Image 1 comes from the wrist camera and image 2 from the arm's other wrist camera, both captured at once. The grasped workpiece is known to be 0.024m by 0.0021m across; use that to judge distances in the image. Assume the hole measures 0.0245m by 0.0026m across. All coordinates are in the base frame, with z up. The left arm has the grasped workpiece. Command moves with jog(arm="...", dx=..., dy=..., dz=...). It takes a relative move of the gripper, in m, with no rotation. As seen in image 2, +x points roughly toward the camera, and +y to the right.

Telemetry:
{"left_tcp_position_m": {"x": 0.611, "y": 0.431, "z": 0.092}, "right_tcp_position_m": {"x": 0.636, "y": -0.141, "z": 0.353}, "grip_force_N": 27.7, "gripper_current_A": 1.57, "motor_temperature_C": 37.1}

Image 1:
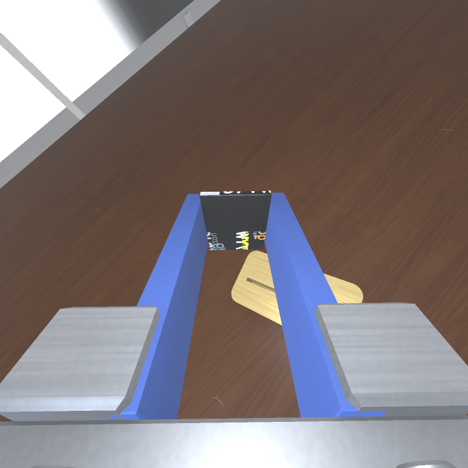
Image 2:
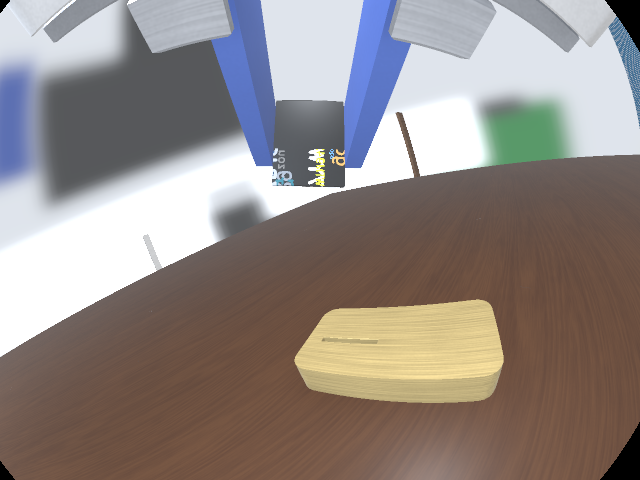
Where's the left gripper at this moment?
{"x": 0.611, "y": 0.431, "z": 0.092}
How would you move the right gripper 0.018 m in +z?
jog(arm="right", dx=0.000, dy=0.000, dz=0.018)
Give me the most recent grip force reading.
27.7 N
